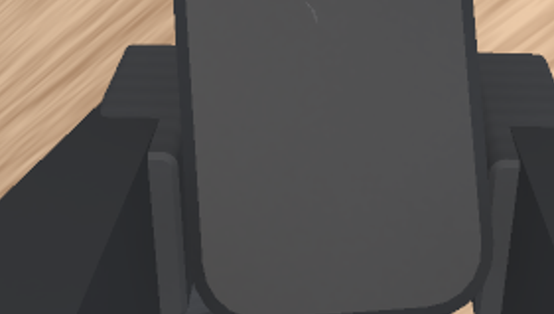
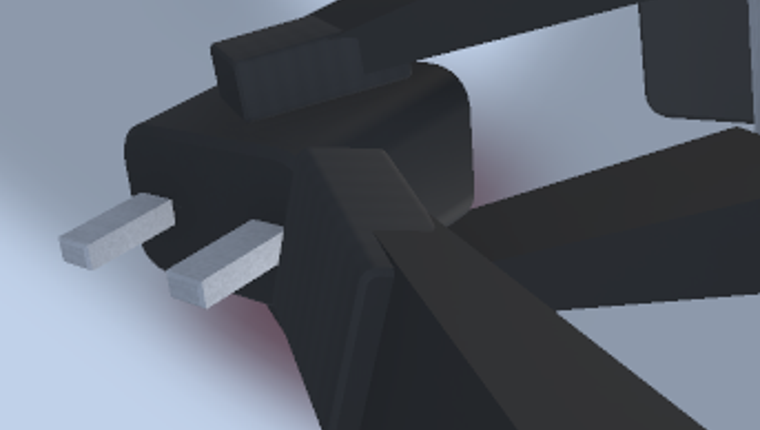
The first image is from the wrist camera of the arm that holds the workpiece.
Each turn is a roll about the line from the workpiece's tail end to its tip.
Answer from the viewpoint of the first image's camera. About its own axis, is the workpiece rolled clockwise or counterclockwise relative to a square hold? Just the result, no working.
counterclockwise
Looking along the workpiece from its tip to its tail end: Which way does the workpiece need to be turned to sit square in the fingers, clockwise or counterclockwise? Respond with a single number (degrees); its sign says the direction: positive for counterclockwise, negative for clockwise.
5
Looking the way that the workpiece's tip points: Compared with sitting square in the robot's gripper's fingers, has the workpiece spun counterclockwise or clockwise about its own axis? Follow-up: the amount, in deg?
5 degrees counterclockwise
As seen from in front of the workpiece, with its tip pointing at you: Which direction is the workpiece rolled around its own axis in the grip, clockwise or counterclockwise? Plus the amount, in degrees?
5 degrees clockwise
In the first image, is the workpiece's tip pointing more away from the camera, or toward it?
away
